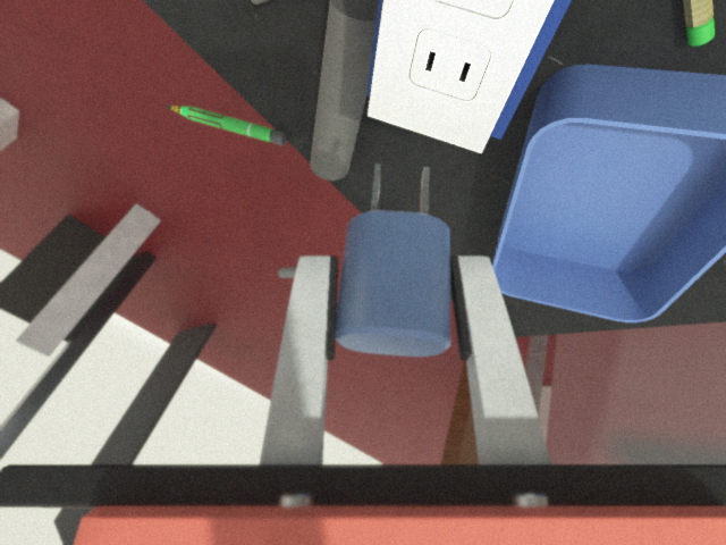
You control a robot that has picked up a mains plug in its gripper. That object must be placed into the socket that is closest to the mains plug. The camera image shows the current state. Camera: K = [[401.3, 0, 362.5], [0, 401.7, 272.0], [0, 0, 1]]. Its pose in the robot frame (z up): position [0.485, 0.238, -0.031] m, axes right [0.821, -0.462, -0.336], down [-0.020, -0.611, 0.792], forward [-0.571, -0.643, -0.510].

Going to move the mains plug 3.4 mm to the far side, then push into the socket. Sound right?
No. Swing the mains plug's back end 16 deg left and 3 deg to the near side, pivoting on its tip. Turn it 6 deg clockwise, as seen from its back end. Then make that move, and slide it straight in.
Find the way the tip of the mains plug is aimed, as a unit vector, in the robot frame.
[-0.16, 0.22, -0.96]
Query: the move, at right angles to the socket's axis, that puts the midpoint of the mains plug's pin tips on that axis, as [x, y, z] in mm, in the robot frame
[-2.1, -2.6, 0.0]
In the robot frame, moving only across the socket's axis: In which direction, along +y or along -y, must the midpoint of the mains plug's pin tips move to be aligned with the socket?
-y
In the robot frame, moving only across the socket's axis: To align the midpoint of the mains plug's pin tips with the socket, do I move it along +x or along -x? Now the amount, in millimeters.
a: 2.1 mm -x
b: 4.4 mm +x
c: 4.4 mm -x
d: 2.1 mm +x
a
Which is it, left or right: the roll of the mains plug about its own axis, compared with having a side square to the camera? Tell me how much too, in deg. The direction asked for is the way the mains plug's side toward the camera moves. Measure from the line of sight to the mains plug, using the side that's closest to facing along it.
2 deg right
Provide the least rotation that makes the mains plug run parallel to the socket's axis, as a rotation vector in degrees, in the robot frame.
[-13, -9, 0]
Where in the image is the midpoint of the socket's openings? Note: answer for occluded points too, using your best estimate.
[447, 66]
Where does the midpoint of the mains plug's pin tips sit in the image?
[401, 172]
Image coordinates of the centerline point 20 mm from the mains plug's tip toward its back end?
[397, 235]
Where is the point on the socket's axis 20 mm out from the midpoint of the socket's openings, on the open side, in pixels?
[433, 99]
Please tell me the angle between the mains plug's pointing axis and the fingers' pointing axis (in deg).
7
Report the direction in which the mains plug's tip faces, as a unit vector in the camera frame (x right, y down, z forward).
[0.09, -0.89, 0.44]
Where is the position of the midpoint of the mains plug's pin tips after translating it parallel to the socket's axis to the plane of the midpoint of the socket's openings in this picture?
[450, 57]
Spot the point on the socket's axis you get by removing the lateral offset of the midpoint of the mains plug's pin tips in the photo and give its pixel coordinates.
[398, 181]
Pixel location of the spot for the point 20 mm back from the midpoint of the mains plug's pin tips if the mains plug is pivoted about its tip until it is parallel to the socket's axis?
[377, 226]
